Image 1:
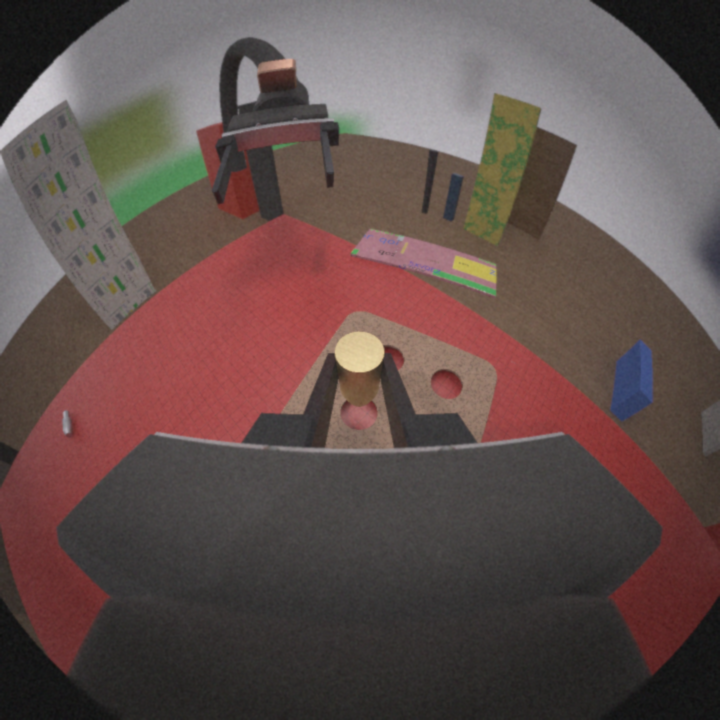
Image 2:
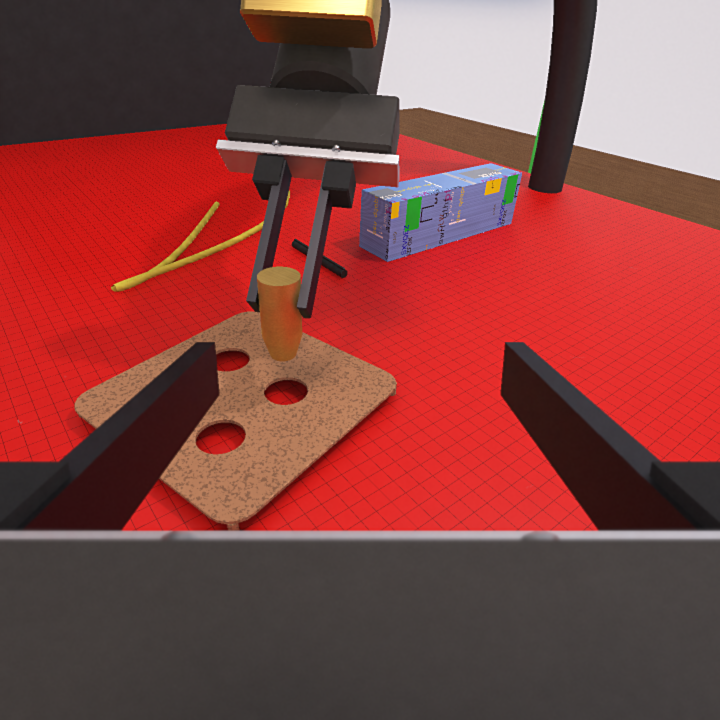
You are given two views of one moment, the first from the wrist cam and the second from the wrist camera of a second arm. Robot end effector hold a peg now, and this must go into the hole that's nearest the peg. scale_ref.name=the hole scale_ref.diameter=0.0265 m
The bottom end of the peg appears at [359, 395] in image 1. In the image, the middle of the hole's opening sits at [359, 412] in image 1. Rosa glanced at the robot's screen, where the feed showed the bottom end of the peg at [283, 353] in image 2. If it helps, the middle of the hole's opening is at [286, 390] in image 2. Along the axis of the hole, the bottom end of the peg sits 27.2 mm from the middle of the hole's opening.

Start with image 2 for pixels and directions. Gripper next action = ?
It's lined up and straight, so push it straight in.
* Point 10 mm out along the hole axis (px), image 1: [359, 406]
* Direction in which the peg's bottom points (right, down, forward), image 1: [0.00, 0.53, 0.85]
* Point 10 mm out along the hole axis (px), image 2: [285, 377]
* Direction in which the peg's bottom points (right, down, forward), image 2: [-0.04, 0.81, 0.58]
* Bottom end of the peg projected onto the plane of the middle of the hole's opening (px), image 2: [285, 390]
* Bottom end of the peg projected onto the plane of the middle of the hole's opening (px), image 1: [359, 411]
